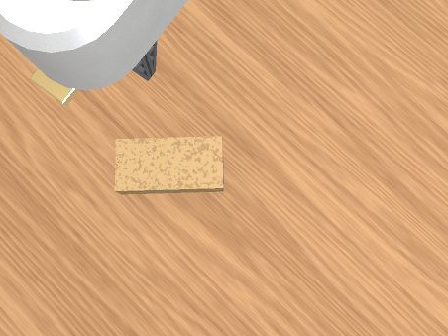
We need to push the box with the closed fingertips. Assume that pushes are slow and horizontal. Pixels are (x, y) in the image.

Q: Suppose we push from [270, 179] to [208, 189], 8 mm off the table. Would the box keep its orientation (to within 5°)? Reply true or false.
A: false
